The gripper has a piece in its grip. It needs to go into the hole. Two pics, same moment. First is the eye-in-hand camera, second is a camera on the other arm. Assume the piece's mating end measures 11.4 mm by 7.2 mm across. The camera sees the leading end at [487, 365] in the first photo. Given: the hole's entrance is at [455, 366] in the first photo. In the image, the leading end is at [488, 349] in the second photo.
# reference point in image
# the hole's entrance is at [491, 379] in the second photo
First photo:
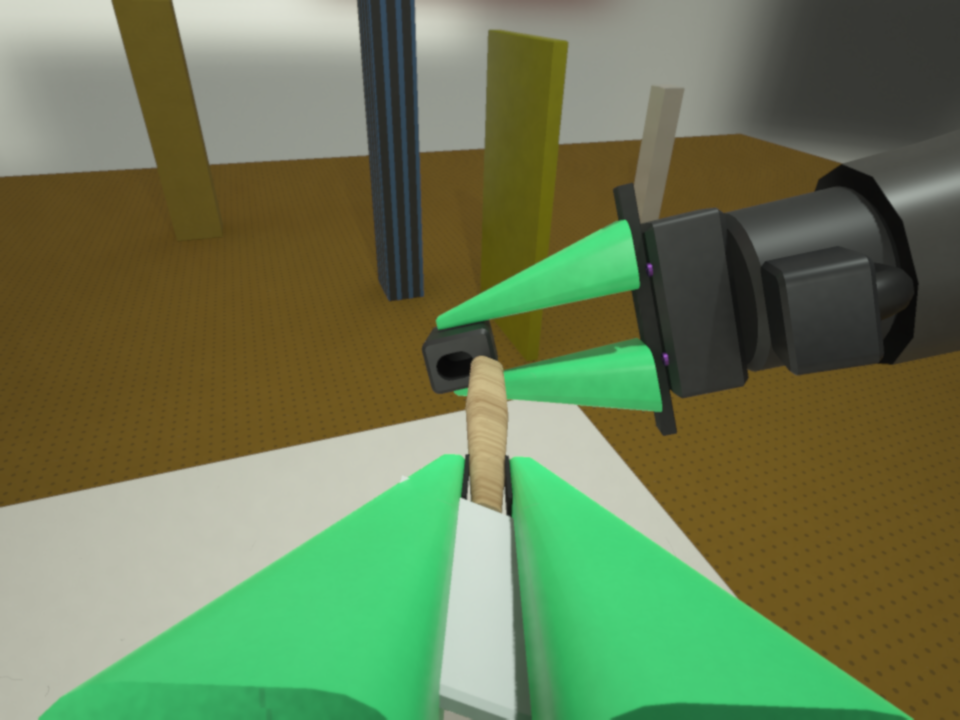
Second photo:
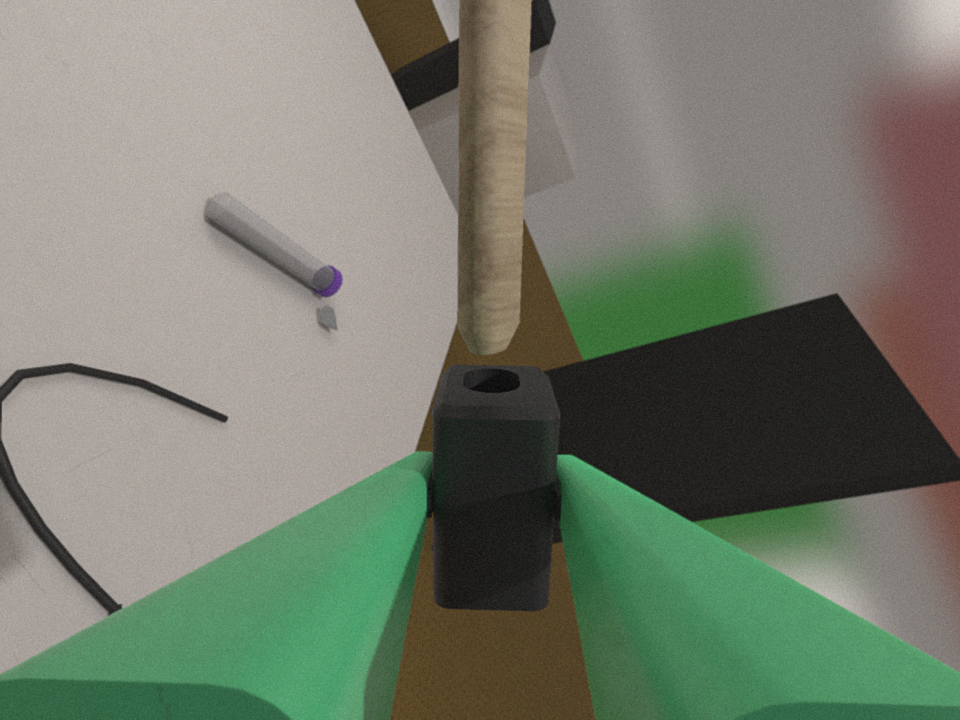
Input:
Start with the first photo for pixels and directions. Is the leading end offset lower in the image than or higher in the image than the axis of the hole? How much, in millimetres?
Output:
2.1 mm higher

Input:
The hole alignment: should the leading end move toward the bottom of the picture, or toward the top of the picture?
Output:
Down

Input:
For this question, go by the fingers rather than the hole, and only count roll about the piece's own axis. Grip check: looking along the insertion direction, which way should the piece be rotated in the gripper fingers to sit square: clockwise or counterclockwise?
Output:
Counterclockwise

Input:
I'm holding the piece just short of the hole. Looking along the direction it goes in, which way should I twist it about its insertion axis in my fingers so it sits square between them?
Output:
Counterclockwise

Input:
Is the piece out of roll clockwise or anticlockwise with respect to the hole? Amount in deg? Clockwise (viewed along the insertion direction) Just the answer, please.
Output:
36 degrees clockwise

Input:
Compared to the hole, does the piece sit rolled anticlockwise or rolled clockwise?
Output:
Clockwise

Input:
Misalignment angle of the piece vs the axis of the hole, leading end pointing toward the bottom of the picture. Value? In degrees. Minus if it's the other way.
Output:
0

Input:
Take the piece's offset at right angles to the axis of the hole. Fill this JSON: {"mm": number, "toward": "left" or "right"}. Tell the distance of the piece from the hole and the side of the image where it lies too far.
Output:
{"mm": 11.7, "toward": "right"}
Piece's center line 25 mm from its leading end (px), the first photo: [487, 383]
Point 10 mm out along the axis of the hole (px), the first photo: [453, 372]
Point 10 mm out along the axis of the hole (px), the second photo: [492, 326]
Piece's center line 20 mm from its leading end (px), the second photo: [491, 219]
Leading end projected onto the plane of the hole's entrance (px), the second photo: [487, 402]
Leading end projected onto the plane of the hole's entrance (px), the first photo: [487, 360]
